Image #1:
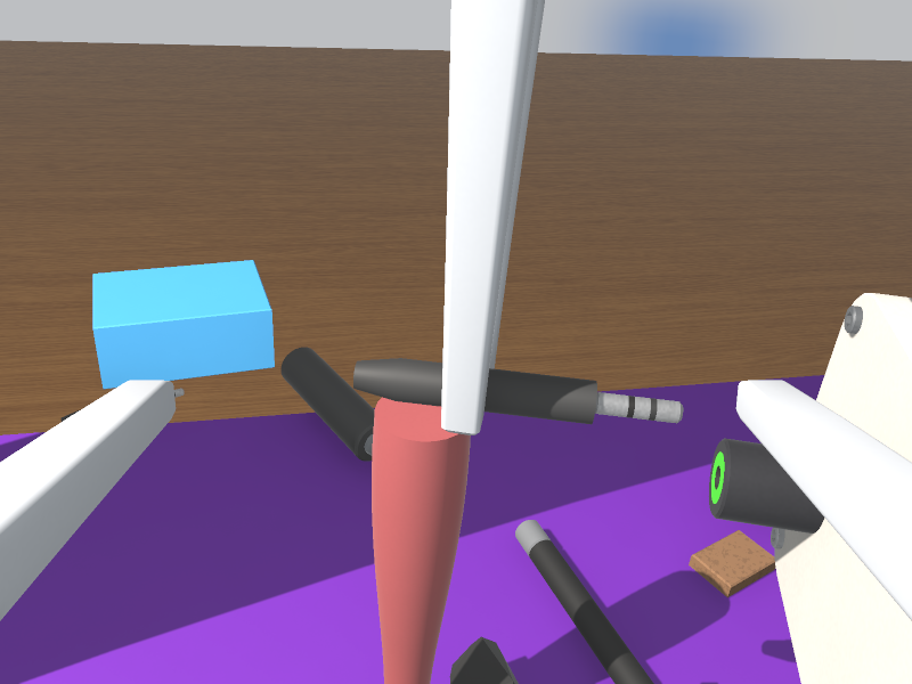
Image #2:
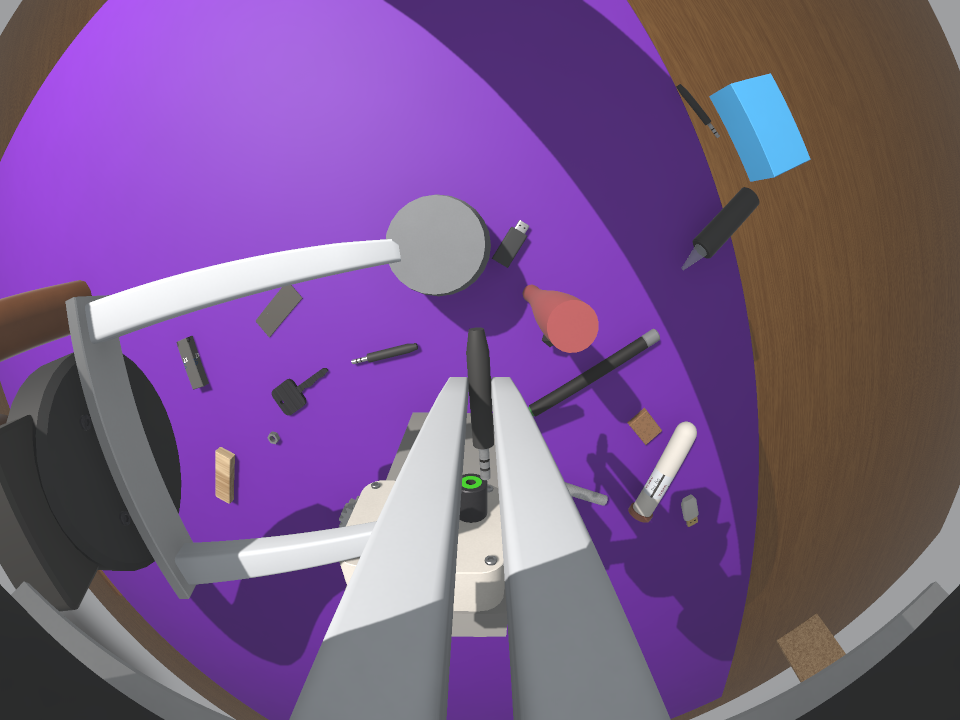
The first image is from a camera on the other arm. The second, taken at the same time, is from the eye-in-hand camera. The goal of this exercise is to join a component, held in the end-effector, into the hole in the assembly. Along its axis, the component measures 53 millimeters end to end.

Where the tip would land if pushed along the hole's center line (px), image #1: (724, 419)
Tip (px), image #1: (681, 412)
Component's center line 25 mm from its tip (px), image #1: (525, 394)
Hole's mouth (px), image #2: (470, 482)
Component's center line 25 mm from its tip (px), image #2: (481, 414)
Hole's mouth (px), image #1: (717, 477)
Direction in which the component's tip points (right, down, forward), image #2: [0.06, 0.96, 0.28]
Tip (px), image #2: (485, 478)

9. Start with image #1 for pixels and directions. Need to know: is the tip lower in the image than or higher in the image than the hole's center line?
Higher

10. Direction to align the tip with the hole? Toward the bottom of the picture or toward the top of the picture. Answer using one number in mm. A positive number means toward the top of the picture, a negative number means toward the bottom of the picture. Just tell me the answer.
-9.3

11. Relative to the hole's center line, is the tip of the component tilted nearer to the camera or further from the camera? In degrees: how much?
Further, 3°

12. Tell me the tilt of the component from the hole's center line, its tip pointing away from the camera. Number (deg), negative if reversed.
3

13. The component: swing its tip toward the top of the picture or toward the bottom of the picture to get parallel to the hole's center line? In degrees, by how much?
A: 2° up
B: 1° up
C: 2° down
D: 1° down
C

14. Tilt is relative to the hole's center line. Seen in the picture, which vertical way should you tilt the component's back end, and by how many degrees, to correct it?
Up, 2°
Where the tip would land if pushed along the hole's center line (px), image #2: (485, 494)
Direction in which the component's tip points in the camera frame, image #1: [0.99, 0.11, -0.05]

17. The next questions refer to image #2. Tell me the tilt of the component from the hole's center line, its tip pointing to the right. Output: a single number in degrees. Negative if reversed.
3

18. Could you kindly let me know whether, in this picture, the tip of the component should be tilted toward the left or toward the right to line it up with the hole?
The tip should be tilted toward the left.

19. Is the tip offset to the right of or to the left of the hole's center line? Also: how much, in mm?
Right, 5.4 mm

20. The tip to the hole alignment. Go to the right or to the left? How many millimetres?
Left, 5.4 mm

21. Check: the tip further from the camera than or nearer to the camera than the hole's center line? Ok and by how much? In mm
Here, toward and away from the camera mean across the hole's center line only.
Nearer, 7.6 mm
